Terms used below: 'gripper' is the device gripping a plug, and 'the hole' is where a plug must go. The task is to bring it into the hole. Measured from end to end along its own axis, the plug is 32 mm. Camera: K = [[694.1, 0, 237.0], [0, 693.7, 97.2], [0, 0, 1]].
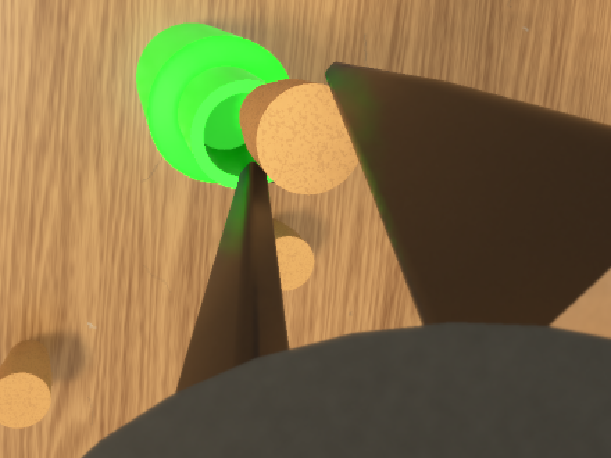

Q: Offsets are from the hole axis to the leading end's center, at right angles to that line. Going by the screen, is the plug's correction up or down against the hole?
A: The correction is down on the screen.

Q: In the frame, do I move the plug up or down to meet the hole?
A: down

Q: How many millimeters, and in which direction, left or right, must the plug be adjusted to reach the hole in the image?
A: 5.4 mm, left

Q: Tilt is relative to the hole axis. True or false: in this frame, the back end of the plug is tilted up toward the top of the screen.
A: True

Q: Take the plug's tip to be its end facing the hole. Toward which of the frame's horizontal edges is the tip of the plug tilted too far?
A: Toward the bottom edge
